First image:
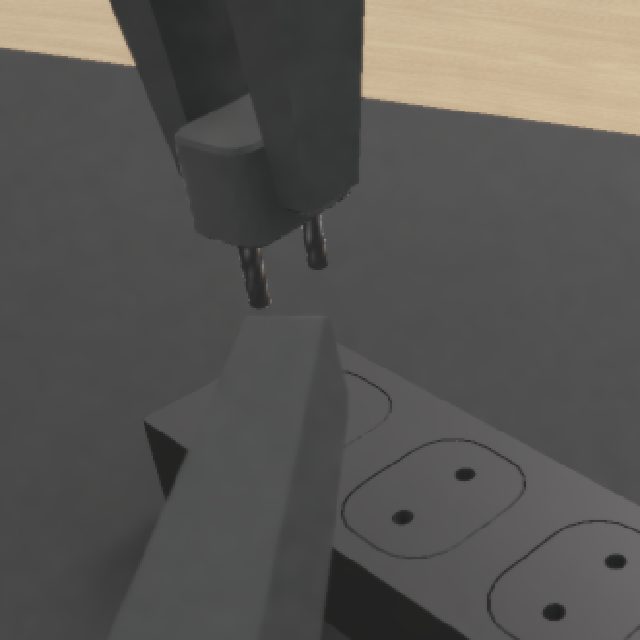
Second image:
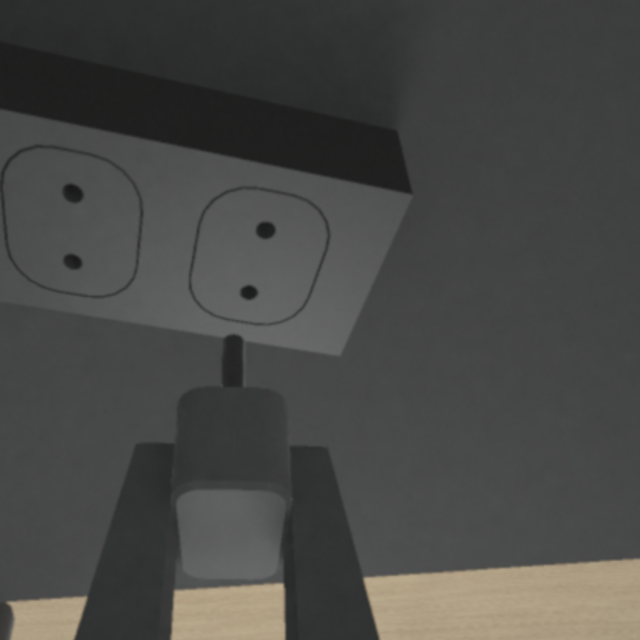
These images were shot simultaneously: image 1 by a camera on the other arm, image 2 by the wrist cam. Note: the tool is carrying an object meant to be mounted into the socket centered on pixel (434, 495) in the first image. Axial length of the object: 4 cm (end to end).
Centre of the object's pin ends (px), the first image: (290, 285)
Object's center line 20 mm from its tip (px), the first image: (275, 203)
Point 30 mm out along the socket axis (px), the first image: (421, 386)
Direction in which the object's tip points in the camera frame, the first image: [0.01, 0.82, 0.58]
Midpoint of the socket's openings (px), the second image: (72, 229)
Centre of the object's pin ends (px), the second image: (232, 373)
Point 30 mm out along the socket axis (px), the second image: (51, 314)
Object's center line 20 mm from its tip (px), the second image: (231, 448)
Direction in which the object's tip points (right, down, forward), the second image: [0.00, -0.82, 0.57]
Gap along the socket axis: 4.05 cm
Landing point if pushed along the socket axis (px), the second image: (235, 253)
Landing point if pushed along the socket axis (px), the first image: (316, 430)

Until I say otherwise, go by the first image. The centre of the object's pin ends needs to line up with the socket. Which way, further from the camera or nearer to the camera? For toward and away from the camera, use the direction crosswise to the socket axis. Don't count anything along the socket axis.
Nearer

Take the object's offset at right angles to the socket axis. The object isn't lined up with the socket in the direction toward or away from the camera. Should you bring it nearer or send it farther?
Nearer

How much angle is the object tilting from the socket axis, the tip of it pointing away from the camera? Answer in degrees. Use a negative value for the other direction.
0

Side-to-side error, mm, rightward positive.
-24.2 mm

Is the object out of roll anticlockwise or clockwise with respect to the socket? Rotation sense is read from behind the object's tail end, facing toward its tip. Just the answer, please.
Anticlockwise

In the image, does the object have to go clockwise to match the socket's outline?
Yes.
